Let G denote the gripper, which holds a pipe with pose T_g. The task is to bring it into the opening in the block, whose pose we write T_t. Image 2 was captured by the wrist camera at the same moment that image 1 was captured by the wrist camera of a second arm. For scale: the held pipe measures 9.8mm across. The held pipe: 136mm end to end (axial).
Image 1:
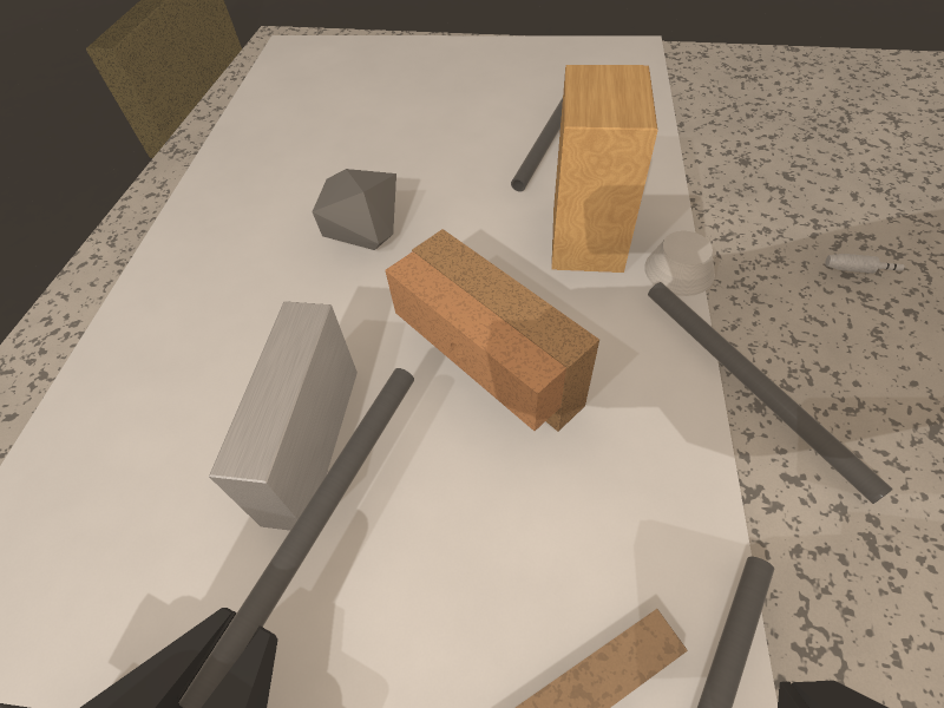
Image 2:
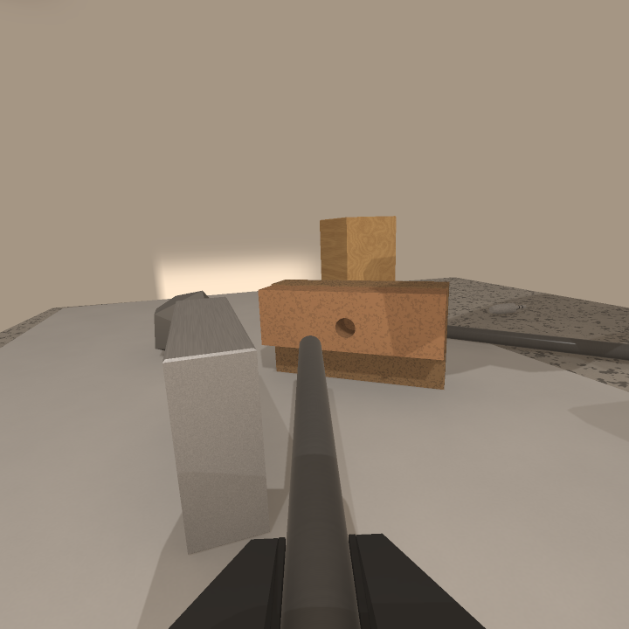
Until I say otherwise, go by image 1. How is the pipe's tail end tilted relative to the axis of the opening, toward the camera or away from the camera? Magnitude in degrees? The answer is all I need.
12° toward
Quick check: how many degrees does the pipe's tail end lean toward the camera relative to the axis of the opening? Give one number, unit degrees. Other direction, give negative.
12
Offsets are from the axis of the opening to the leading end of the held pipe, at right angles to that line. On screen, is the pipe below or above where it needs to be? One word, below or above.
above
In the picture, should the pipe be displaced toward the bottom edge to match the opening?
Yes
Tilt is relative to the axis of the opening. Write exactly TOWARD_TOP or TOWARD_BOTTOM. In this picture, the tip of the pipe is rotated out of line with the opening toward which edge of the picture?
TOWARD_TOP
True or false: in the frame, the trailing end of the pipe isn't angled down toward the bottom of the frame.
False
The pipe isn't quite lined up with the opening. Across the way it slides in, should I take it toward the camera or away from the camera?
toward
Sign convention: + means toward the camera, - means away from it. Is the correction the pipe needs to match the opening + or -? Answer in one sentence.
The correction is +.
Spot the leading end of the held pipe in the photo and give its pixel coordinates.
(404, 375)
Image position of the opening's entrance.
(458, 352)
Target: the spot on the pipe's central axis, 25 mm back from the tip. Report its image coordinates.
(375, 421)
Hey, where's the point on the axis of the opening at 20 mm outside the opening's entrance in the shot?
(423, 379)
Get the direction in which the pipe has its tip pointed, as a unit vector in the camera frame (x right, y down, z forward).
[0.42, -0.74, 0.53]
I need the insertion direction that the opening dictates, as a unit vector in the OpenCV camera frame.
[0.72, -0.58, 0.37]
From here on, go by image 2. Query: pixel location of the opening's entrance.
(345, 328)
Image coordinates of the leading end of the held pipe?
(310, 346)
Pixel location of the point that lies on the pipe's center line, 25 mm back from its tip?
(310, 365)
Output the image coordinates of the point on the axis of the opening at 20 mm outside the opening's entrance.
(332, 339)
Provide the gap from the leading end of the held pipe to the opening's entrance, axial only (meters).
0.0236
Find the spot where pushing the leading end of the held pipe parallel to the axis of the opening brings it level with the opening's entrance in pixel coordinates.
(327, 332)
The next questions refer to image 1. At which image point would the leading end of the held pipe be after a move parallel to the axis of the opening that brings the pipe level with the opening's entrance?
(444, 344)
